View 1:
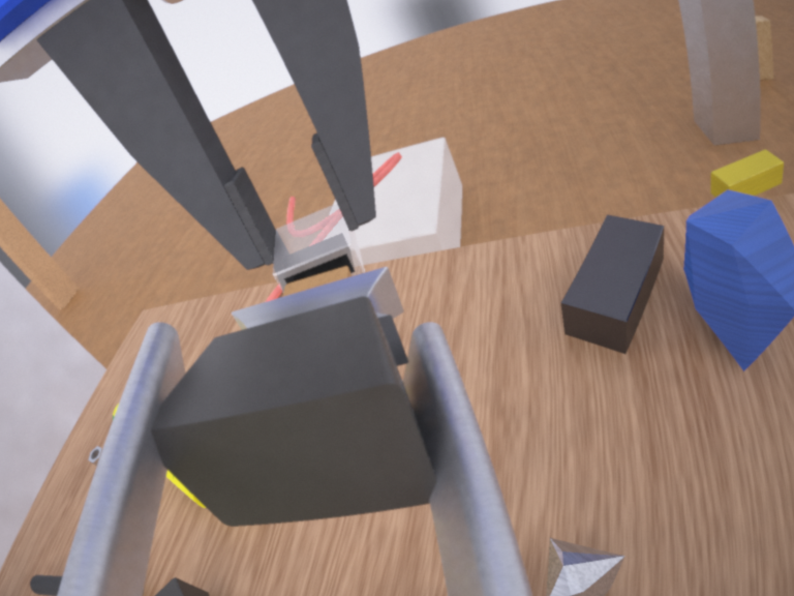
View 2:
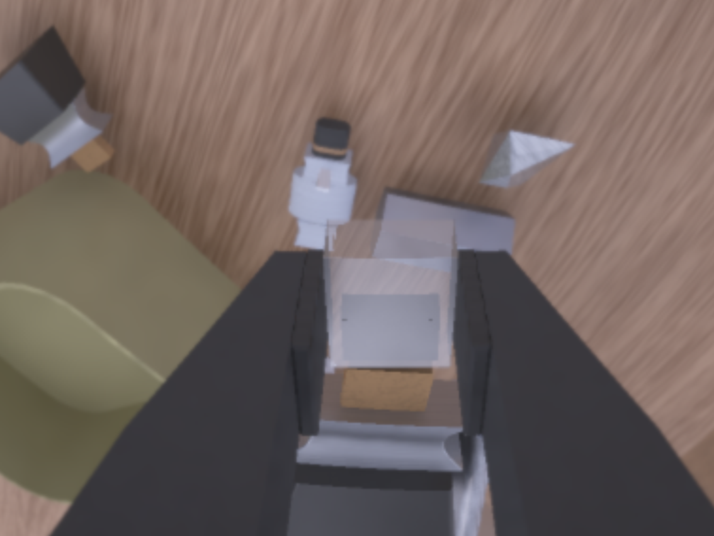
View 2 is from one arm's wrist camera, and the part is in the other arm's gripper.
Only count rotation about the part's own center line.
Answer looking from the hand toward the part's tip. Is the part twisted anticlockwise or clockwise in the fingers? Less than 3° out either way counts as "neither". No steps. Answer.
Anticlockwise
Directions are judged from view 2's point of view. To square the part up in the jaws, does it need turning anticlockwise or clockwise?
Anticlockwise
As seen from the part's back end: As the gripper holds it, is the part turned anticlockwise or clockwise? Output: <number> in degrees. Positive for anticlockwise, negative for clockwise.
24
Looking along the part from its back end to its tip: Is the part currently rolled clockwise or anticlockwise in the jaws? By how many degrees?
Anticlockwise, 24°
